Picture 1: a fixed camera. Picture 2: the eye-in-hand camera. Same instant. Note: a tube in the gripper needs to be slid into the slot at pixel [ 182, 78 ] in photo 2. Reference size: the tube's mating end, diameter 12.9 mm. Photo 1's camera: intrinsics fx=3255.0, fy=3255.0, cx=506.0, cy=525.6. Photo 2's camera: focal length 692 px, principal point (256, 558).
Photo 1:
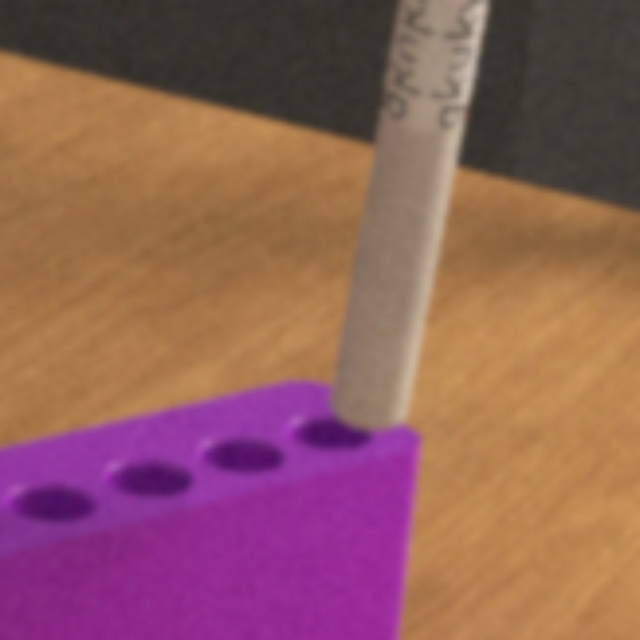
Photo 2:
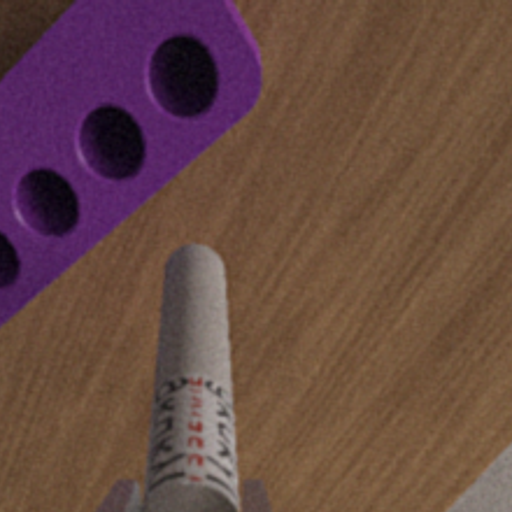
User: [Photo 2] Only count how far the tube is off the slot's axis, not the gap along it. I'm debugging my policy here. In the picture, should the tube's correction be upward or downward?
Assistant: Upward
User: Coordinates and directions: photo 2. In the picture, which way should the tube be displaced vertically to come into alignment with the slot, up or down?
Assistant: Up
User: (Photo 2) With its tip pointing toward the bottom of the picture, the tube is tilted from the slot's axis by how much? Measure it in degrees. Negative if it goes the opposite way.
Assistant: -5
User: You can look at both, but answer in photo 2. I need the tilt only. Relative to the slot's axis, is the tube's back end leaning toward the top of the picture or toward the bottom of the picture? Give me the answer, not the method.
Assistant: down
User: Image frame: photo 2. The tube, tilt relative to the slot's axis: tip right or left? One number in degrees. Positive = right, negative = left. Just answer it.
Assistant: -3
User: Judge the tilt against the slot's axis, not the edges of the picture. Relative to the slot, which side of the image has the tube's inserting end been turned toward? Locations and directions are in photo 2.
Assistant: Left
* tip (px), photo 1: (367, 412)
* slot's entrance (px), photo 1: (329, 432)
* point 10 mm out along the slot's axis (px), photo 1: (334, 380)
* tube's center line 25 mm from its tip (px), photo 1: (392, 278)
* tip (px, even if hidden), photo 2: (194, 272)
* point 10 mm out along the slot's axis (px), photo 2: (177, 83)
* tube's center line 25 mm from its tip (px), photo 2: (193, 326)
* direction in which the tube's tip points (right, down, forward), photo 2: [-0.06, -0.70, 0.71]
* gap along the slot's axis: 18 mm
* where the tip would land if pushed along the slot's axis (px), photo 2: (200, 248)
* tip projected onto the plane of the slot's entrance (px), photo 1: (356, 512)
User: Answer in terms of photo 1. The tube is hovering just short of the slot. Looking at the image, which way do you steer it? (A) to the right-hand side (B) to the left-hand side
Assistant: B
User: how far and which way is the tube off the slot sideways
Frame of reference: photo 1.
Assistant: 6 mm right
